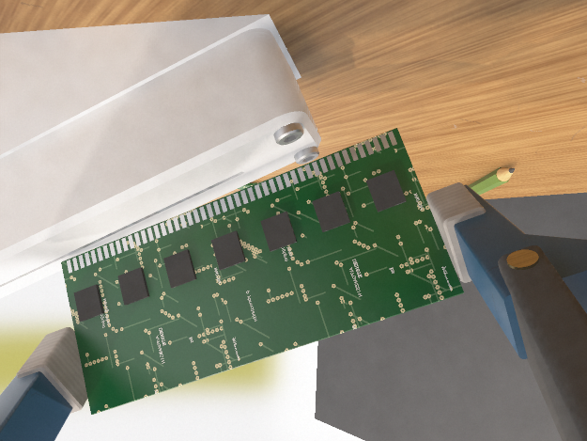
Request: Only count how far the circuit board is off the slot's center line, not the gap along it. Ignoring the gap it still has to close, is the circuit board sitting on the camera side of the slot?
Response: Yes

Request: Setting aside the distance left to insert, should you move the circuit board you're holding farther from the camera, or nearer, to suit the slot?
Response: Farther

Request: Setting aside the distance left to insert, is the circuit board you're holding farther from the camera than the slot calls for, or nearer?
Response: Nearer

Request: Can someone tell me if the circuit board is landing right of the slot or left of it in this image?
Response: It's landing right of it.

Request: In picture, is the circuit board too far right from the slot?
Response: Yes

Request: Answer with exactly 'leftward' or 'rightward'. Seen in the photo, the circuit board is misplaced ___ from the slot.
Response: rightward

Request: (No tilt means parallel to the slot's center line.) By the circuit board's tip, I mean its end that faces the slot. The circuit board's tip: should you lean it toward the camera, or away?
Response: toward

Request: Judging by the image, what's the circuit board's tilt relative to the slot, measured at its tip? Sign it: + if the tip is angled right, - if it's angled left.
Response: 4.5°

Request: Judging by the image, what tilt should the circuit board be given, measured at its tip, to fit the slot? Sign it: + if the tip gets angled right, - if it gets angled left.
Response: -4.5°

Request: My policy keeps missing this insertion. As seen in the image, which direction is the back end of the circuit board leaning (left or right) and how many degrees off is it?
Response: Left, 4.5 degrees
